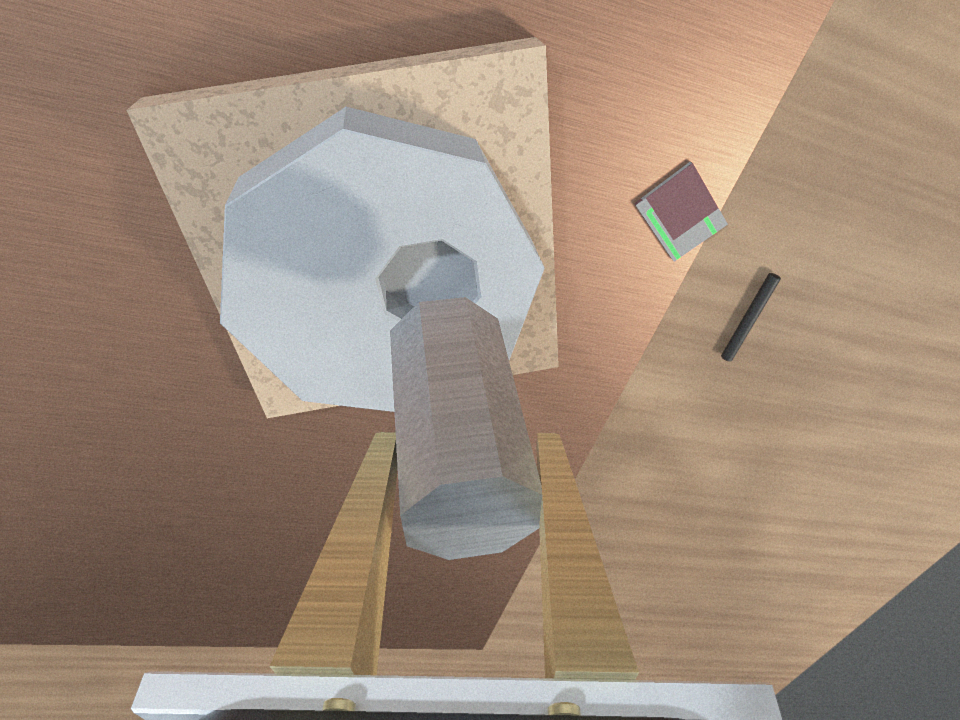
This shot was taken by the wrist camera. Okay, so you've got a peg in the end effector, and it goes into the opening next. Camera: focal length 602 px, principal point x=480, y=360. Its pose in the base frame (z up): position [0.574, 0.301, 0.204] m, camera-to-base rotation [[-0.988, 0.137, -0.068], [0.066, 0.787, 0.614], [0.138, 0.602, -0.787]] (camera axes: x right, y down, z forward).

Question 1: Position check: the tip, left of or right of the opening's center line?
Right
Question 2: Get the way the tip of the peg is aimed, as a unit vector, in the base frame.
[0.00, -0.11, -0.99]
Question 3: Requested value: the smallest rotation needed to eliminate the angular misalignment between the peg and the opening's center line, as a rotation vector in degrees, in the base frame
[6, 0, 0]
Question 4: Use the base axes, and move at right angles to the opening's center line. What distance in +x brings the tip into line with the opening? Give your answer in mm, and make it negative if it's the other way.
2.4
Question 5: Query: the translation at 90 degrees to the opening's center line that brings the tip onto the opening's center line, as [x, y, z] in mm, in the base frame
[2.4, 1.8, 0.0]
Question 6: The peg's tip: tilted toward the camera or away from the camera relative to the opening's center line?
Toward
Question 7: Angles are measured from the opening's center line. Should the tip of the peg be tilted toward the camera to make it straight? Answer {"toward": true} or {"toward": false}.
{"toward": false}
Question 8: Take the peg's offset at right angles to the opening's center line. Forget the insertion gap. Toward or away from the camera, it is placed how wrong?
Too much toward the camera
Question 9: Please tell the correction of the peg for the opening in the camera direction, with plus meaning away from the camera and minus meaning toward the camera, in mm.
+1.8 mm
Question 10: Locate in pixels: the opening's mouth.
x=429, y=287
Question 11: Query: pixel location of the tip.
x=445, y=341
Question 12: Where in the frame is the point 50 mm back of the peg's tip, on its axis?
x=469, y=494
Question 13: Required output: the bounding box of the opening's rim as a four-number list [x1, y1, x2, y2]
[379, 243, 477, 328]
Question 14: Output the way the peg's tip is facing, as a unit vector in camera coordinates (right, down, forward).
[-0.14, -0.68, 0.72]
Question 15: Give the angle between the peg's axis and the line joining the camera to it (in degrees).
42.0°
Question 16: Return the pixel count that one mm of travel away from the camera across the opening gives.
2.7
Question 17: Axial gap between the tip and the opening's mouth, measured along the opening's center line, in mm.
32.7 mm
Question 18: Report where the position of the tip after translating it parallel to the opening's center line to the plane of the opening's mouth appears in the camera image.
x=436, y=282
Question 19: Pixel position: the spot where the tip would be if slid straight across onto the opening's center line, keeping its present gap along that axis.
x=438, y=347
